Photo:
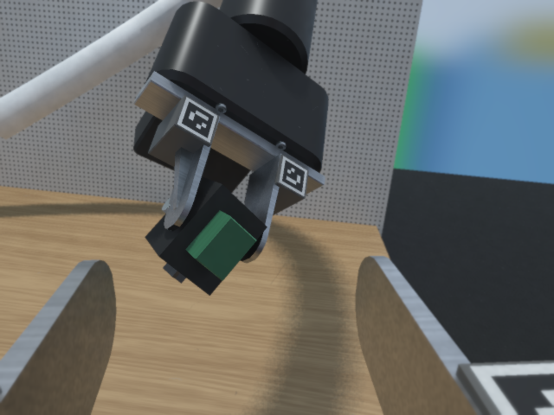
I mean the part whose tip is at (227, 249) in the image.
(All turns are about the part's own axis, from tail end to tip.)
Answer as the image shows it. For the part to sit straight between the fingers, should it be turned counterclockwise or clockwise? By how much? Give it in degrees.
15 degrees counterclockwise
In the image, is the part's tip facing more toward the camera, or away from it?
toward
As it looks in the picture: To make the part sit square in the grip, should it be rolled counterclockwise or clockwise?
counterclockwise
